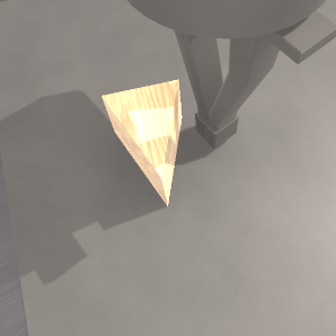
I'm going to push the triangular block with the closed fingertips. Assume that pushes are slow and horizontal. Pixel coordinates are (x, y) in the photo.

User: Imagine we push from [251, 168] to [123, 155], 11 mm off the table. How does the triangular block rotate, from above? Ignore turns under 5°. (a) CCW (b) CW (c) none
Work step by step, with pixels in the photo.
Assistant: In the photo, it goes mostly left.
The center of mass is at [151, 134]. Projected to the push's height, it's at [152, 141].
The push's line passes below the center of mass.
Pushing left, below the center of mass, turns it clockwise.
Answer: b
